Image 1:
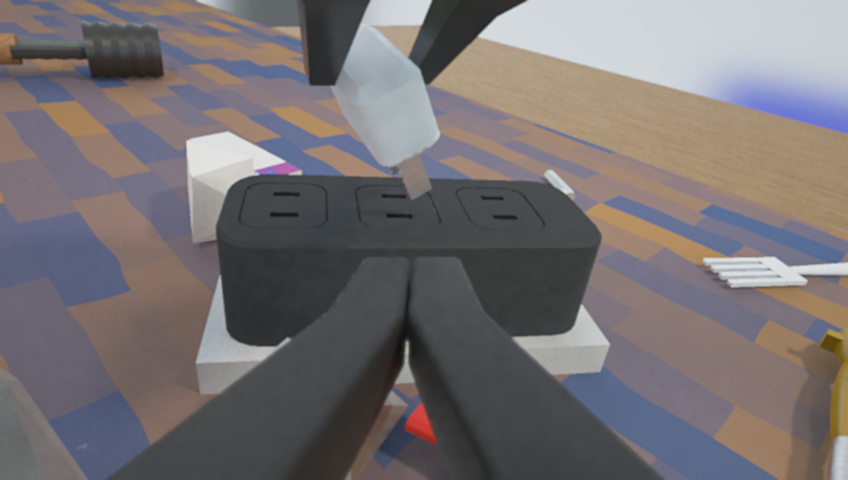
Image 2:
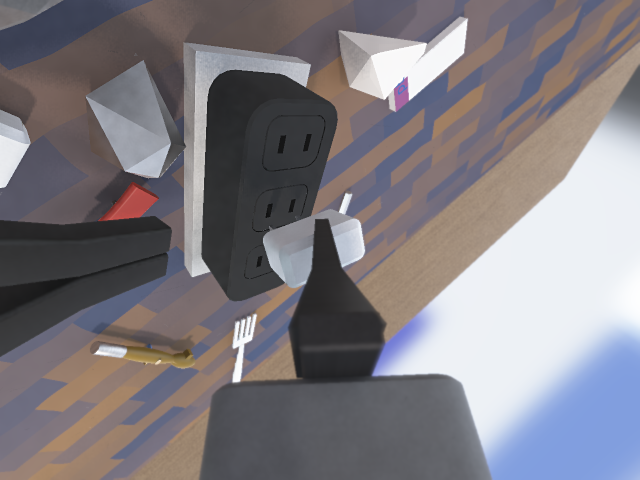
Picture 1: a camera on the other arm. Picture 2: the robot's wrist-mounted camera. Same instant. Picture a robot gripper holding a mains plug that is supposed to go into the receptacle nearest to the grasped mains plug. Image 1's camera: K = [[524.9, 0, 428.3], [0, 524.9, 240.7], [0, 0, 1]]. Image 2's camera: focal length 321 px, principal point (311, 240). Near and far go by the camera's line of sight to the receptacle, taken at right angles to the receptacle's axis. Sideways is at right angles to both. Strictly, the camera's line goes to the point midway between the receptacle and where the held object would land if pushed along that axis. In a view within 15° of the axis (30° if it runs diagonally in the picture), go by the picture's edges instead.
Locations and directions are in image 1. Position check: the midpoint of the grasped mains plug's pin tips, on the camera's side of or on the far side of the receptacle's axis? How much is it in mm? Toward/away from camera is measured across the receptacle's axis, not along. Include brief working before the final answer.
Image 1: tip at (411, 181), receptacle at (396, 205)
Image 2: tip at (285, 226), receptacle at (280, 208)
Let g be the gap along the axis, d the offset away from image 1's camera, and s the offset to the right in image 1
s ≈ 3.5 mm
In image 1 it looks 7.1 mm out along the axis: 0.9 g + 0.44 d - 0.01 s = 7.1
In image 2 it looks -4.4 mm across the axis (right is positive): 0.57 d - 0.82 s = -4.4
Solving: g = 9.2 mm, d = -2.7 mm
=> camera's side, 2.7 mm
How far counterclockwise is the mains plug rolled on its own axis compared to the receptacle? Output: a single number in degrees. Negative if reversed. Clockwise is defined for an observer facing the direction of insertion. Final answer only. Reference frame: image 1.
14
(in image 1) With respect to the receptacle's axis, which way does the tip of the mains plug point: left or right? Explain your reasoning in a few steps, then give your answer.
Tip at (411, 181)
30 mm back along its center line: (375, 90)
If it were straight, that would be at (422, 71)
The difference has a component of 44.2 px left
At about 4.13 px/mm, that's 44.2 / 4.13 = 10.7 mm
Its tail end leans asin(10.7 / 30) = 21° that way, so its tip points right
=> right
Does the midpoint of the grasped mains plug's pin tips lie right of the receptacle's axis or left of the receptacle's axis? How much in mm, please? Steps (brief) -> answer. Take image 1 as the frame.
Tip at (411, 181), receptacle at (396, 205)
Gap along the axis ≈ 9.2 mm
Pushed straight in, it lands at (408, 210)
Its miss has a component of 12.3 px right
Scale that way ≈ 3.47 px/mm
Offset = 12.3 / 3.47 = 3.5 mm
=> right, 3.5 mm
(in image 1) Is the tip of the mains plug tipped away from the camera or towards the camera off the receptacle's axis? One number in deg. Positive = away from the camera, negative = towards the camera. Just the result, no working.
20
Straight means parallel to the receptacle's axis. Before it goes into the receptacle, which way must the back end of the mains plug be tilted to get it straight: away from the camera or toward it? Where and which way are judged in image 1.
The back end must be tilted 20° away from the camera.
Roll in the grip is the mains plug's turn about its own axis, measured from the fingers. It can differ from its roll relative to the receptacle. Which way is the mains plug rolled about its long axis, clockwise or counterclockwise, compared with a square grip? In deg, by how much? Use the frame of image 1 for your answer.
clockwise, 3°
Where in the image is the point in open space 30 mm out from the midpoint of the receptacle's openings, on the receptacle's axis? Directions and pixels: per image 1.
(405, 103)
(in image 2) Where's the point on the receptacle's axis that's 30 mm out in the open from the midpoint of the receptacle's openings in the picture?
(321, 248)
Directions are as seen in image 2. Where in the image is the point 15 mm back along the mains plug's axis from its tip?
(298, 235)
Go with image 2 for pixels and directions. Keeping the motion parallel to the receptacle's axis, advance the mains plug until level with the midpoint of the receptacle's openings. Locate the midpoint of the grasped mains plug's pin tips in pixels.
(274, 214)
